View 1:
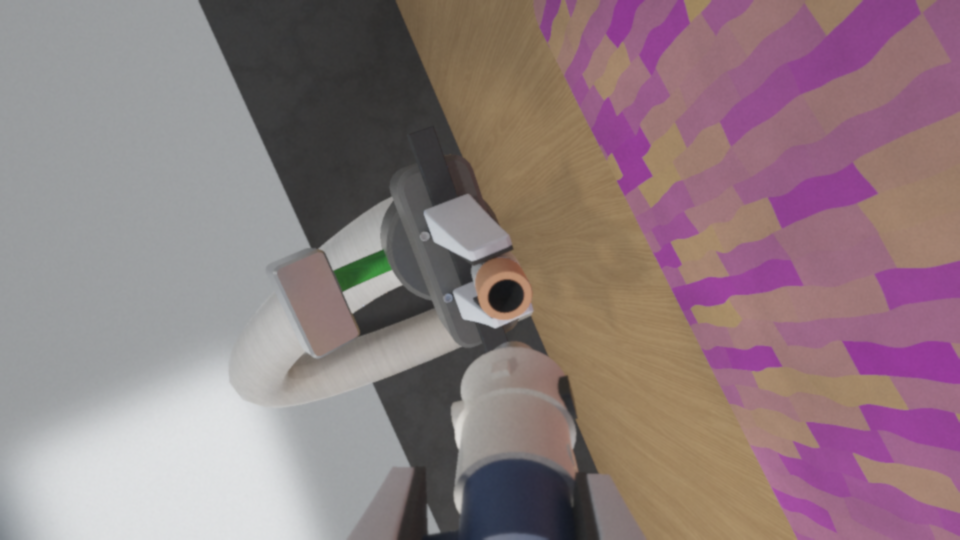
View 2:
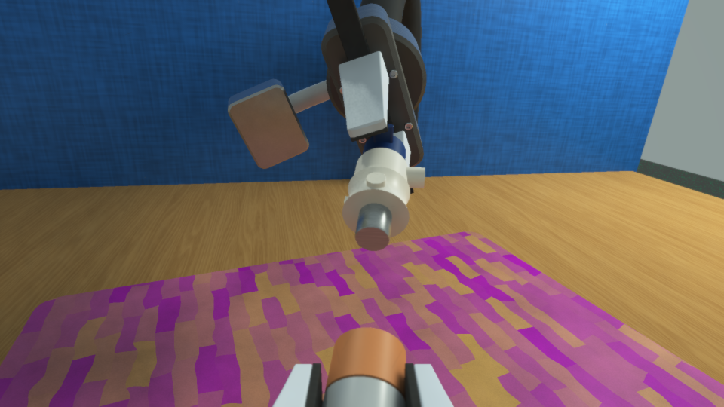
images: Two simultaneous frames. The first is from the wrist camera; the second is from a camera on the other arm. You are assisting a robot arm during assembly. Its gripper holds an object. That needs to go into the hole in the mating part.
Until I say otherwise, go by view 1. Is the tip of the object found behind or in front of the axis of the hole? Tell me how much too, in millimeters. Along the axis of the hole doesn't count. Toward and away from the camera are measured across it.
in front, 3.4 mm

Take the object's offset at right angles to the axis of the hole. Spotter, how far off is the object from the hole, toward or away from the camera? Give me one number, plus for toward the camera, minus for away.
+3.4 mm

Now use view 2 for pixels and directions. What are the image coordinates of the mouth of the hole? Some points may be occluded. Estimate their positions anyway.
(369, 351)

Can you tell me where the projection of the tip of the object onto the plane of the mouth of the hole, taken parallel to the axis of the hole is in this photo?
(358, 338)

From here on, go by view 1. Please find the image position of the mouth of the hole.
(506, 296)

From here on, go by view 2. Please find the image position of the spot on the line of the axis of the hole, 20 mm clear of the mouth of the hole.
(375, 301)

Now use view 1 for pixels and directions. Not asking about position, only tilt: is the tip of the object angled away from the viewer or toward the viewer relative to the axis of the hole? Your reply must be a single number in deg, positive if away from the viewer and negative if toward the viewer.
-1

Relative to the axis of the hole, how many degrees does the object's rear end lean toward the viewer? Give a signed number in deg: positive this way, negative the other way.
-1

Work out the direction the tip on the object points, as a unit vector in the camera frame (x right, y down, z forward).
[0.05, -0.43, 0.90]

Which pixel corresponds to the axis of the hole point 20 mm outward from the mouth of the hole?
(515, 320)

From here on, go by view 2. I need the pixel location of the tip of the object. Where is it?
(372, 239)

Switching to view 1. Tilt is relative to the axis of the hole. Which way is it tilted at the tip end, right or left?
right

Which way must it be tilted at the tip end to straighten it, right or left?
left

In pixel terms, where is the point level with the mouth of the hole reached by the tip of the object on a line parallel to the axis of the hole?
(490, 293)

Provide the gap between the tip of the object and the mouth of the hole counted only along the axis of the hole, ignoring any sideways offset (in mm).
47.6 mm

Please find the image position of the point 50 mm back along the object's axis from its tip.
(516, 514)

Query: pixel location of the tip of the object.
(513, 360)

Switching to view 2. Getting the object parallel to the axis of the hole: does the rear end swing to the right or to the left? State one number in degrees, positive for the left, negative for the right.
0

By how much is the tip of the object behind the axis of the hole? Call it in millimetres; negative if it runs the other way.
-4.8

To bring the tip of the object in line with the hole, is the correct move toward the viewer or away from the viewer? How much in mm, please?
away, 4.8 mm
